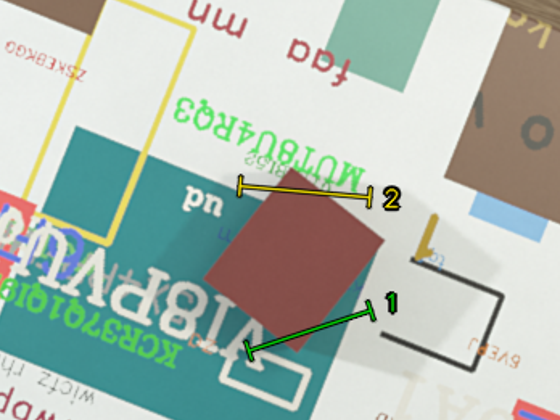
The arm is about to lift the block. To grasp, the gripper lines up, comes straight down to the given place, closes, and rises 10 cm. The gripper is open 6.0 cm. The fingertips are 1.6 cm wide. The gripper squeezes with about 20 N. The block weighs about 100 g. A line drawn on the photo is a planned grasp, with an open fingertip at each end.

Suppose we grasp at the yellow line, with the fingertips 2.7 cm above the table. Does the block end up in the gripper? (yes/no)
no
